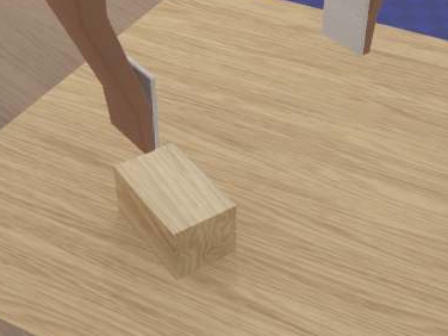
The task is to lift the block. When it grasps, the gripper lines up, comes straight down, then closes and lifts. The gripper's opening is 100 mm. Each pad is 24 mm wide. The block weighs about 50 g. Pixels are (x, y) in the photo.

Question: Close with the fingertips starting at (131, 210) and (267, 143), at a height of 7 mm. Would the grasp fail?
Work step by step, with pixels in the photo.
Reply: Way in: a finger hits the block at (136, 186).
Answer: Yes
